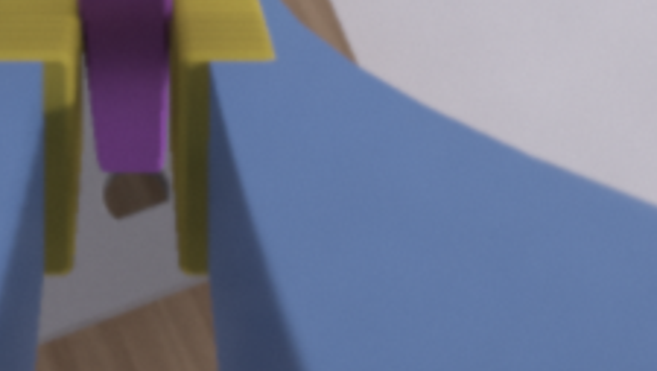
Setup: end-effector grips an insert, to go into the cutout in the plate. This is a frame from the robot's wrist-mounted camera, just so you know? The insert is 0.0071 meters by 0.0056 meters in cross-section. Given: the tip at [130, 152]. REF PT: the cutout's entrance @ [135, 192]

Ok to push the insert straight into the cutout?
No. Turn the insert 20° counterclockwise, as seen from its upper end. Then push it straight in.
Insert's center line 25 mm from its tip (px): [128, 89]
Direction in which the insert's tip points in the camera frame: [0.01, 0.42, 0.91]

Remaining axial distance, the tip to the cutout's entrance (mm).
Can't tell exactly when looking along the axis: about 6 to 27 mm. A look from the side would help.
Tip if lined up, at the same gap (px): [134, 157]
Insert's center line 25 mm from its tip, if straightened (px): [129, 95]
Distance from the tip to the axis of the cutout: 0.6 mm
